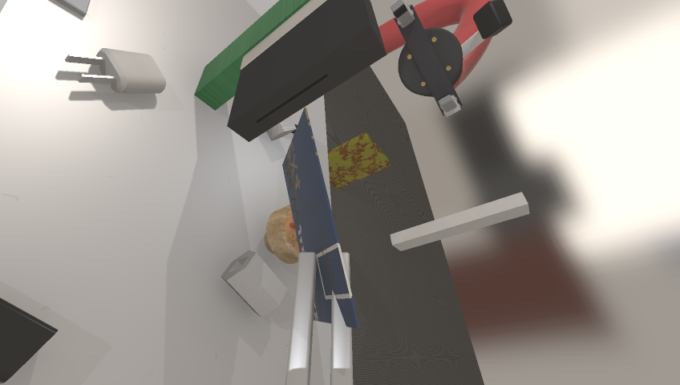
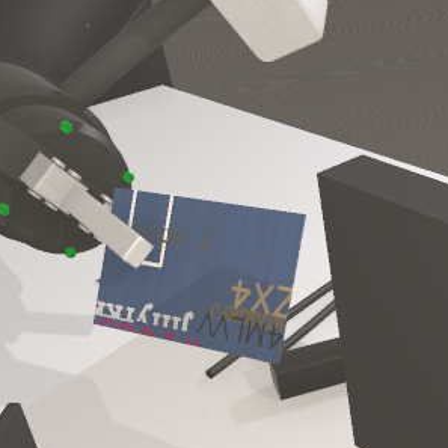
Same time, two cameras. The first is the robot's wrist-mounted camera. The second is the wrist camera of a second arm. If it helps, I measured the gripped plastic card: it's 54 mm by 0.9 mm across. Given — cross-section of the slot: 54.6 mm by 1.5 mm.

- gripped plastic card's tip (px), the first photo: (292, 140)
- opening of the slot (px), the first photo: (289, 100)
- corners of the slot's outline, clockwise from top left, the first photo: (256, 121), (325, 74), (326, 77), (258, 122)
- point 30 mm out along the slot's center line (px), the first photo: (286, 137)
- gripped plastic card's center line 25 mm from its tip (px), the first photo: (302, 186)
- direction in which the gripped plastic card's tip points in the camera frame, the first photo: [-0.24, -0.93, 0.28]
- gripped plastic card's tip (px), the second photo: (292, 290)
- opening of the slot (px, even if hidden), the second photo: (360, 335)
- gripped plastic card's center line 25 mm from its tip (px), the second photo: (233, 279)
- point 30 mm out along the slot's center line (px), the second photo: (303, 305)
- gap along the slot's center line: 3.5 cm
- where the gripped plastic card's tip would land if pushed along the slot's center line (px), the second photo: (359, 325)
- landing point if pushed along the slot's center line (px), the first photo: (294, 96)
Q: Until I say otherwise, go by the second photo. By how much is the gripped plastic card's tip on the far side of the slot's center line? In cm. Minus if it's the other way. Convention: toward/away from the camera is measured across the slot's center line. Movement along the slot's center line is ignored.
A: -0.3
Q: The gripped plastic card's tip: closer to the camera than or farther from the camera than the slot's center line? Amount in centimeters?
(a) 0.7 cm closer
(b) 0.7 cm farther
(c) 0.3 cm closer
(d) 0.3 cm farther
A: c
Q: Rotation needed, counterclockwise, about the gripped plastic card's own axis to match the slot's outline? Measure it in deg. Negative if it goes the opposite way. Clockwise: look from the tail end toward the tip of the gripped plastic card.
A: -38
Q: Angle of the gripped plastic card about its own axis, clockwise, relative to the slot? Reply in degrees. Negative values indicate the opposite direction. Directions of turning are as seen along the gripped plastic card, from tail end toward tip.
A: -38
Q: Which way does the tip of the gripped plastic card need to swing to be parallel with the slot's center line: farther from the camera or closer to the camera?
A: closer
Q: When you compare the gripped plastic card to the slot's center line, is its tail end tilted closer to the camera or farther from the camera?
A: closer
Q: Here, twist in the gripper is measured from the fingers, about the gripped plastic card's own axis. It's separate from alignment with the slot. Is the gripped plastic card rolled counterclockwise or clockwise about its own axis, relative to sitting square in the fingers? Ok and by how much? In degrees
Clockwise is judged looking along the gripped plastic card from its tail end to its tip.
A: 20° clockwise
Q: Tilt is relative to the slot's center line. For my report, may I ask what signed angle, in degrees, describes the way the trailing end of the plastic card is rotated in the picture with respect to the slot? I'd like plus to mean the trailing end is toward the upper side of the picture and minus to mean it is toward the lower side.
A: -15°
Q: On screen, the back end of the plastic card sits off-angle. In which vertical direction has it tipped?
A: Down
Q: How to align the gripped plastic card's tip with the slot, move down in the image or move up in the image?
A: down
